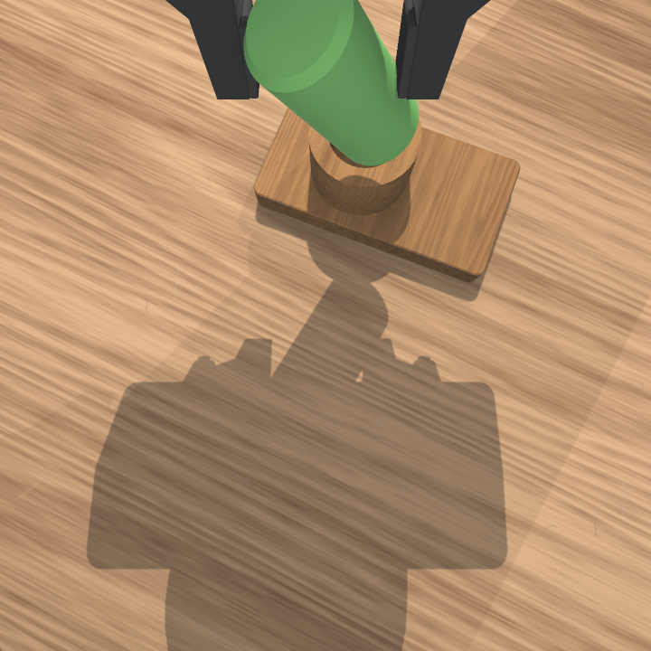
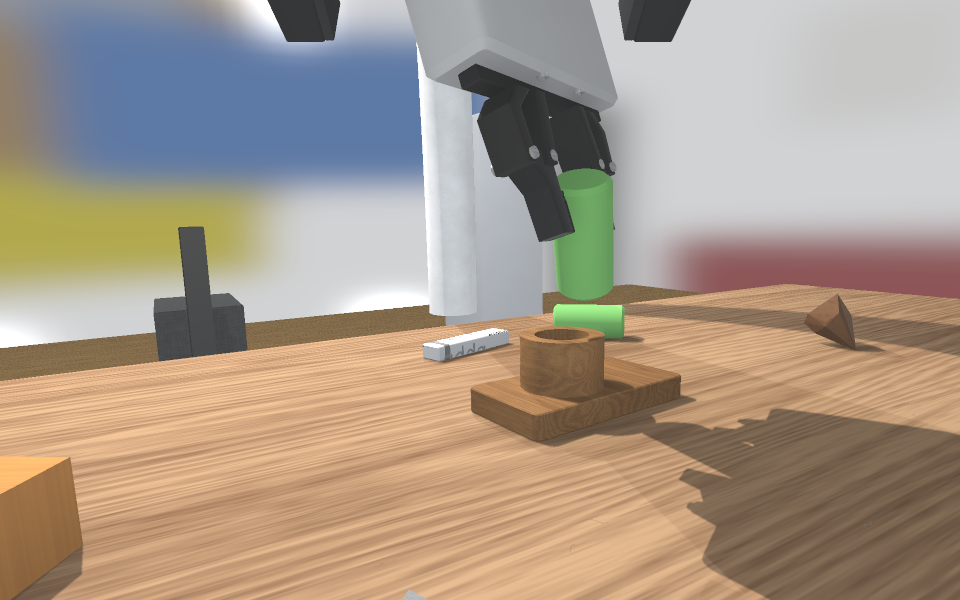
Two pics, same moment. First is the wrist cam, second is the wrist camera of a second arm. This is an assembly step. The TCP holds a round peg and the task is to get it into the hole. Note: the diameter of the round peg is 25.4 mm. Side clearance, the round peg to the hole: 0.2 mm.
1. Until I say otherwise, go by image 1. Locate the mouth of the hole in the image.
[365, 133]

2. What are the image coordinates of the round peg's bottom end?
[378, 124]

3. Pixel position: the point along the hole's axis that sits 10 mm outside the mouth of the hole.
[367, 116]

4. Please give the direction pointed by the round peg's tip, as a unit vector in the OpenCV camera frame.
[0.43, 0.00, 0.90]

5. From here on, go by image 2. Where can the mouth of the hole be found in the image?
[561, 334]

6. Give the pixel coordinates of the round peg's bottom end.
[585, 287]

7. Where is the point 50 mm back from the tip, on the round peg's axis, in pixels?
[580, 185]

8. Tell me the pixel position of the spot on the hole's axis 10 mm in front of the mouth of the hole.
[561, 313]

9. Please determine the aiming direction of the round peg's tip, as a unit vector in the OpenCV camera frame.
[0.14, 0.81, 0.57]

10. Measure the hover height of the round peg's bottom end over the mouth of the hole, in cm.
2.2 cm

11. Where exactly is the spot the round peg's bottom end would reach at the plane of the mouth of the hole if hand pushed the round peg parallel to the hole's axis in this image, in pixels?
[584, 335]

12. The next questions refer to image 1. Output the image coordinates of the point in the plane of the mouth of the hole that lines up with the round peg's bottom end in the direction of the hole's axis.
[371, 162]

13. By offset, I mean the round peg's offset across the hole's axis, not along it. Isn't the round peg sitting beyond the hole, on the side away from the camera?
No

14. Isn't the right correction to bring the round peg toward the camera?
No

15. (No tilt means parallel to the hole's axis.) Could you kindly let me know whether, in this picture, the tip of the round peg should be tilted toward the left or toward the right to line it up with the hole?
The tip should be tilted toward the left.

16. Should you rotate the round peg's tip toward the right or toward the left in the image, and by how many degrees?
Toward the left, 23°

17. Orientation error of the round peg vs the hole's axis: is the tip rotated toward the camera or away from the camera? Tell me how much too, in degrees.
Away, 13°

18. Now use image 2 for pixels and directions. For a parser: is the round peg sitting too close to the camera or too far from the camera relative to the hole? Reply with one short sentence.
It is too close to the camera.

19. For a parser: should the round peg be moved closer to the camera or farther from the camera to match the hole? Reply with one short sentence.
It should be moved farther from the camera.
